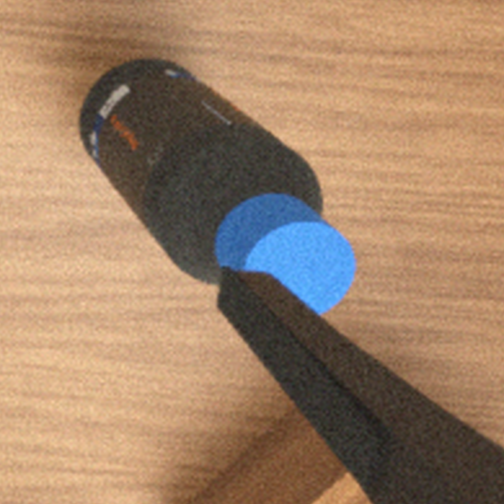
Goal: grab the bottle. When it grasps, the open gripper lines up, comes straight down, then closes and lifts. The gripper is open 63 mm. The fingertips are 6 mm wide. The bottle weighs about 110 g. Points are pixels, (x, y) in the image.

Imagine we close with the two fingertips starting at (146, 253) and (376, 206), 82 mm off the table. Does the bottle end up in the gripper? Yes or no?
Yes
